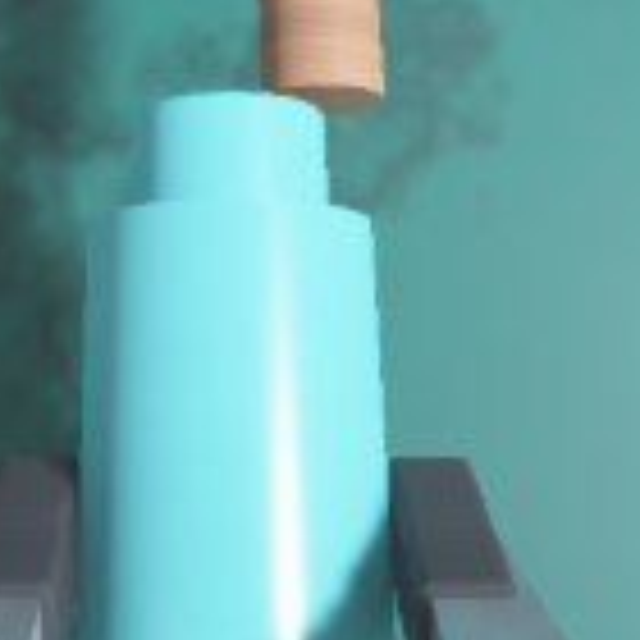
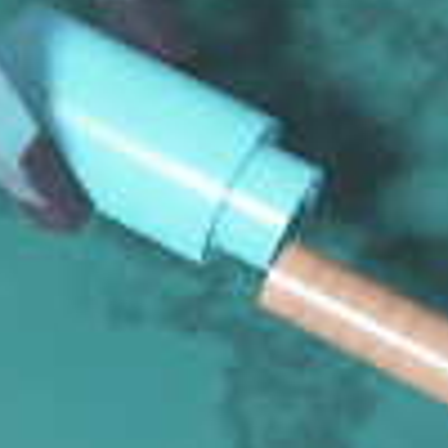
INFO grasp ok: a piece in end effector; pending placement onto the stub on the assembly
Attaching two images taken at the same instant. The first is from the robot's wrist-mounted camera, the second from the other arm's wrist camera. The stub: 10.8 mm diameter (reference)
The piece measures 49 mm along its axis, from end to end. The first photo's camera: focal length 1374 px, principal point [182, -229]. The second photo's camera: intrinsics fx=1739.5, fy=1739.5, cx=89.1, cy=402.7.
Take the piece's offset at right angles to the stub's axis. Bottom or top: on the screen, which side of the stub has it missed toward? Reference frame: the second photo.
top
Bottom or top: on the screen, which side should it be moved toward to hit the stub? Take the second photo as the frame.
bottom
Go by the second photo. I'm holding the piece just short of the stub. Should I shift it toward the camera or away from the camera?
I should shift it toward the camera.
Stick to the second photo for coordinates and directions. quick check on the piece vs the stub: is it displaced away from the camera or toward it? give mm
away from the camera, 3.4 mm
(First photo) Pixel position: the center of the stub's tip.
[322, 101]
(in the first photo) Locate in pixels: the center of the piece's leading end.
[227, 117]
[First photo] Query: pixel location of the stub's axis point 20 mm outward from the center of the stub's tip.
[334, 350]
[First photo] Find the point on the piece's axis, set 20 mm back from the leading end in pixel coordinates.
[231, 368]
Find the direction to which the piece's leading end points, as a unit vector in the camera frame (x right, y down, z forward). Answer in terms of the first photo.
[0.00, -0.88, 0.48]
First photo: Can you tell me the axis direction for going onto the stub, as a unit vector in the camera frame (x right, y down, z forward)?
[0.00, -0.88, 0.48]
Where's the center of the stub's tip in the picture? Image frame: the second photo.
[277, 271]
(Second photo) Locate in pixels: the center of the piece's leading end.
[296, 222]
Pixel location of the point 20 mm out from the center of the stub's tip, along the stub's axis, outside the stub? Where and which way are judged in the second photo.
[155, 208]
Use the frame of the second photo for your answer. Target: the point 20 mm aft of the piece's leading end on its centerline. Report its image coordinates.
[176, 160]
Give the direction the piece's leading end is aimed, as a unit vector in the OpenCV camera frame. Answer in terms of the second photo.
[0.86, 0.47, -0.20]
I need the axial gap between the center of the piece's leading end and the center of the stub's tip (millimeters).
1.3
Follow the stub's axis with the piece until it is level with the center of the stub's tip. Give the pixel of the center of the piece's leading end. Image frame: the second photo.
[304, 226]
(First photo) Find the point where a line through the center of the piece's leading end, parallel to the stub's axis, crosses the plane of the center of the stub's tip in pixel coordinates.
[227, 101]
